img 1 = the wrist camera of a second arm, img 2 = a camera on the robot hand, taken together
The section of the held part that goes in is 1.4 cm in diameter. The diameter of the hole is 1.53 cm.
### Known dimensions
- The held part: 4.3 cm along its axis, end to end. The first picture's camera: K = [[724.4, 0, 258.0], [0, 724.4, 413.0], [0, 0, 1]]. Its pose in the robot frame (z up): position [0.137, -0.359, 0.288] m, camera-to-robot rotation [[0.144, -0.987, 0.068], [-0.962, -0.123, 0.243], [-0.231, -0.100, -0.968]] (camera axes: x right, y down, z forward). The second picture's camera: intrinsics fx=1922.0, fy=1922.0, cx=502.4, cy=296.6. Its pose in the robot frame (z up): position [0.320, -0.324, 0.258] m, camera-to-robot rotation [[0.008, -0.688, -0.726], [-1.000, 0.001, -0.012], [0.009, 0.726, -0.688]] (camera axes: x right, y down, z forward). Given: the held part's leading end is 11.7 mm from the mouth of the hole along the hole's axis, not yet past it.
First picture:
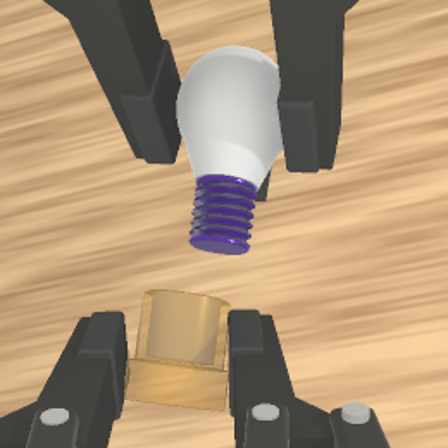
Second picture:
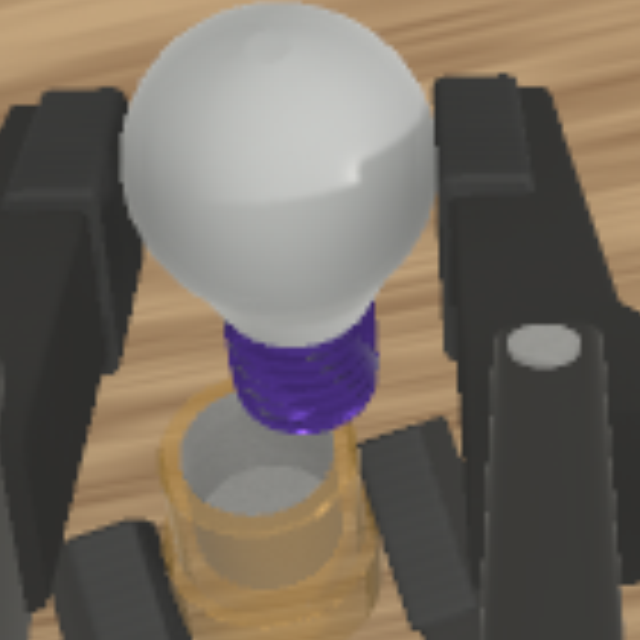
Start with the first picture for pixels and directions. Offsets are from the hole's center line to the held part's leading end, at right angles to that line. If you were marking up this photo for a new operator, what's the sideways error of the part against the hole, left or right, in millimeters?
Right, 5.4 mm
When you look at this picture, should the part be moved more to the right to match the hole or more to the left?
left
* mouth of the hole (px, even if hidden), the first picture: [187, 298]
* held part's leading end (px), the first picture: [218, 247]
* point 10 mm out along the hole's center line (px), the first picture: [193, 253]
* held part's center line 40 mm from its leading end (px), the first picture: [241, 67]
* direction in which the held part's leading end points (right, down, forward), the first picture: [-0.13, 0.99, 0.01]
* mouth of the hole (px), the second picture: [257, 450]
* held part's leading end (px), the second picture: [306, 378]
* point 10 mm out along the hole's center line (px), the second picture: [247, 390]
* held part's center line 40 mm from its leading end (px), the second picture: [270, 74]
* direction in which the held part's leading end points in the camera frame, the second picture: [-0.01, 0.63, 0.78]
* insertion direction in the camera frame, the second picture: [-0.01, 0.63, 0.78]
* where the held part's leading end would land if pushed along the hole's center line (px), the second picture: [315, 449]
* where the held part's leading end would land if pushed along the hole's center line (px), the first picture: [212, 300]
